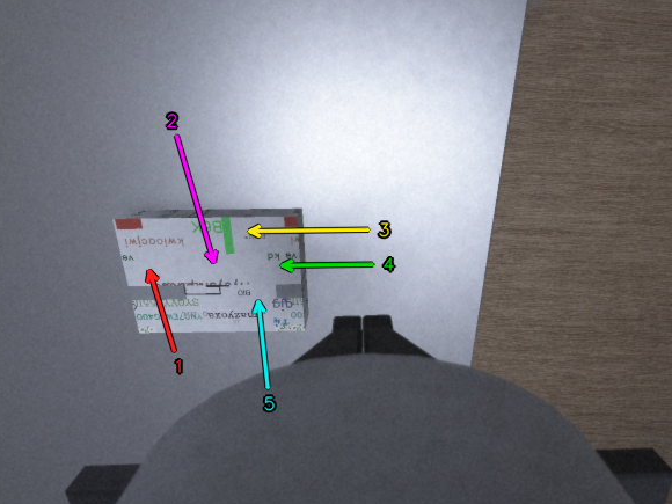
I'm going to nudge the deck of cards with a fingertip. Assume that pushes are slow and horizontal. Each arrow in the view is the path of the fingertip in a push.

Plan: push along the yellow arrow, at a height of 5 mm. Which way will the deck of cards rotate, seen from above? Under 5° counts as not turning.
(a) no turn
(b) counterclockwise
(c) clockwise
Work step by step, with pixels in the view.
The push goes from (367, 229) to (249, 231).
In the view, it goes mostly left.
The center of mass is at (220, 270). Projected to the push's height, it's at (223, 267).
The push's line passes above the center of mass.
Pushing left, above the center of mass, turns it counterclockwise.
Answer: b
